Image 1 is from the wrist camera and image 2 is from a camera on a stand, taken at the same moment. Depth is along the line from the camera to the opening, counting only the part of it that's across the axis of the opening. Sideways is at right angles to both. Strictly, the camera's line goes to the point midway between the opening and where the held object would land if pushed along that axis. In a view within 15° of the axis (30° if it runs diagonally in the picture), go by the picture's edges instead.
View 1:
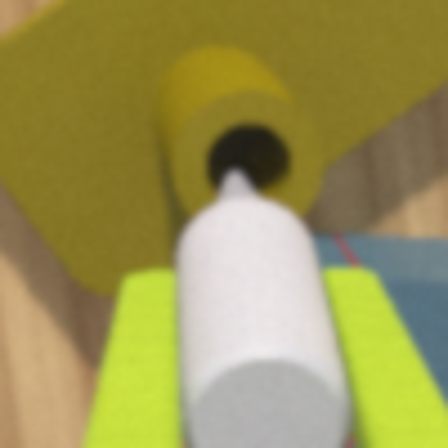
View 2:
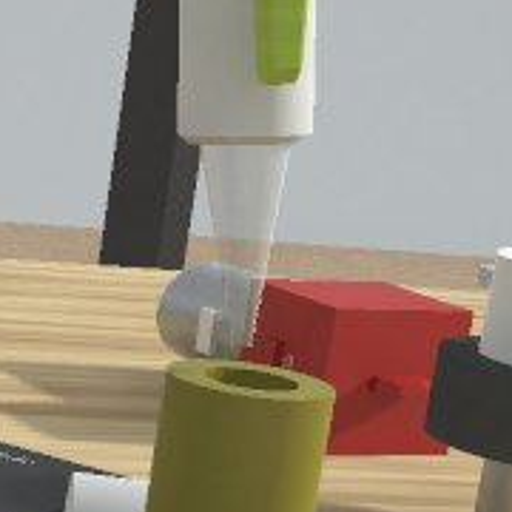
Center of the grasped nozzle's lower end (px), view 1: (234, 180)
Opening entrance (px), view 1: (248, 165)
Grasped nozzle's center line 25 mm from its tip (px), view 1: (245, 260)
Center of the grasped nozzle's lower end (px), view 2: (242, 346)
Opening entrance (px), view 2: (250, 379)
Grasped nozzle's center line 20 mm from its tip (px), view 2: (244, 182)
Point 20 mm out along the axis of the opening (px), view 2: (277, 217)
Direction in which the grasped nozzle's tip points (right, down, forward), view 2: [0.02, 0.98, 0.21]
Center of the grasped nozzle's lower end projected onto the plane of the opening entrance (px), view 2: (237, 374)
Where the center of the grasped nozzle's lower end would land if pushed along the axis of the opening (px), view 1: (231, 173)
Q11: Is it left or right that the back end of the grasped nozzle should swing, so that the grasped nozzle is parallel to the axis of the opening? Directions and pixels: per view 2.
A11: Right
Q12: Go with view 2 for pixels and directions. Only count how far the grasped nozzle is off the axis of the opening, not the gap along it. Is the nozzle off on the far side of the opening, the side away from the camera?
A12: Yes
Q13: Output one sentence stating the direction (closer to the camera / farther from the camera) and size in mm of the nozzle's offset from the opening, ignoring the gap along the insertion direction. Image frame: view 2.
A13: The nozzle is 2 mm farther from the camera.
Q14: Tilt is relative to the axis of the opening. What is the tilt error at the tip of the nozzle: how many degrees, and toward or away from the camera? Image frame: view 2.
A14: 1.9° toward the camera
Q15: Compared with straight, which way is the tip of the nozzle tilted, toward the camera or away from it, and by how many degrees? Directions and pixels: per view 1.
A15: Toward the camera, 4.4°
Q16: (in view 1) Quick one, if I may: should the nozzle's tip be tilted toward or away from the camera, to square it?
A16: Away
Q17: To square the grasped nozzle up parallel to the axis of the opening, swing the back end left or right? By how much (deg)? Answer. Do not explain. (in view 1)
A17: 7.2° right
